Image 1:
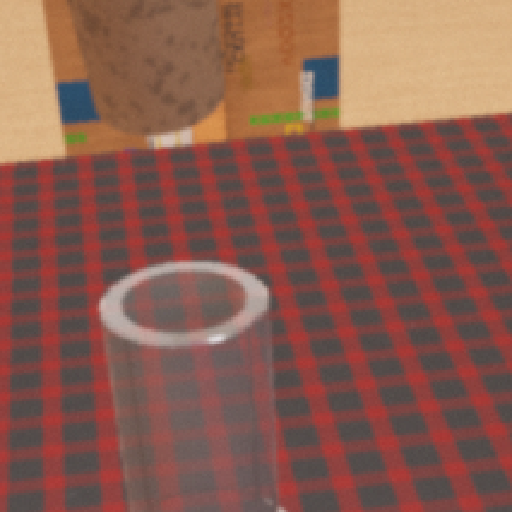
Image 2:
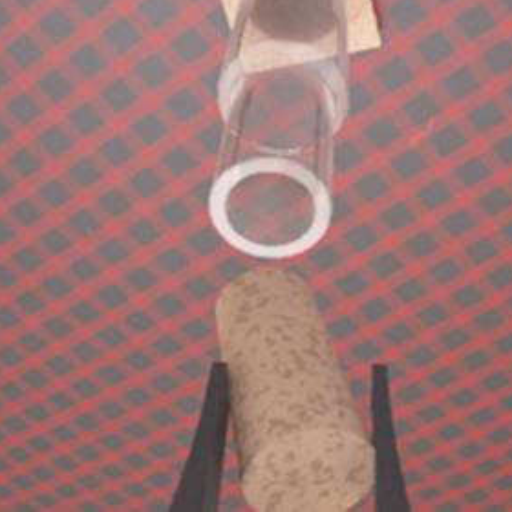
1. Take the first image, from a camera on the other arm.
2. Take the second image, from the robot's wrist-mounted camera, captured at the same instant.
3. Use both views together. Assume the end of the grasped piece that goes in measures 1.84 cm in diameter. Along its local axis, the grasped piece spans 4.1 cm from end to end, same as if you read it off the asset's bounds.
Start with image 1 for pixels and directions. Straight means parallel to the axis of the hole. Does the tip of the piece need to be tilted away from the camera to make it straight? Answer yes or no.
no

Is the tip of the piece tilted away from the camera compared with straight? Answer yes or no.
yes

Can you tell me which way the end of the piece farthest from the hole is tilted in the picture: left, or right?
Left

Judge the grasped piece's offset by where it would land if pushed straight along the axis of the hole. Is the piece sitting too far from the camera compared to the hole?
No
